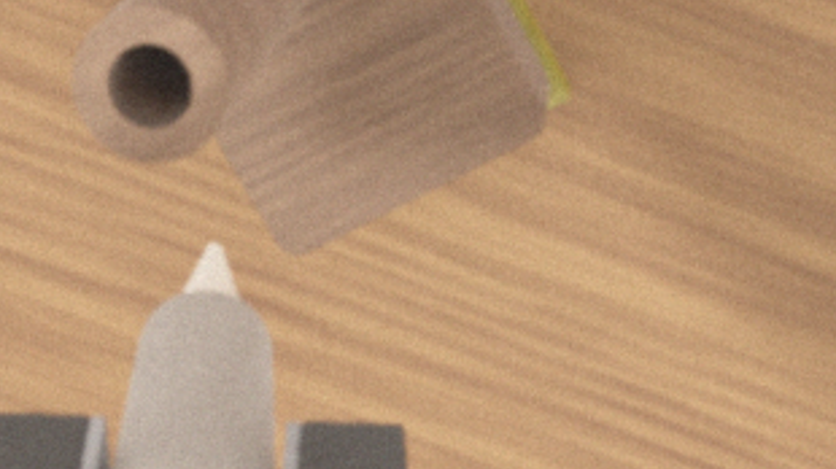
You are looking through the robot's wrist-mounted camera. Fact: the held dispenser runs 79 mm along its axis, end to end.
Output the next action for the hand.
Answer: Tilt the held dispenser's back end 9° to the left and 6° toward the bottom of the picture, pivoting on its tip. Shift the held dispenser 5.3 mm to the left and 13.4 mm toward the top of the picture. Then slide it straight in.
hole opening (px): (150, 86)
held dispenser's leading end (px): (214, 251)
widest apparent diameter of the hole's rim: 89 px
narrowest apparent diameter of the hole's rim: 82 px
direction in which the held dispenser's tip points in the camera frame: [-0.08, -0.27, 0.96]
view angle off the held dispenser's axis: 12°
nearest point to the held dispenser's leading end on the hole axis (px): (144, 92)
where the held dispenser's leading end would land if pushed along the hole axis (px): (219, 243)
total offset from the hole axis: 14.4 mm
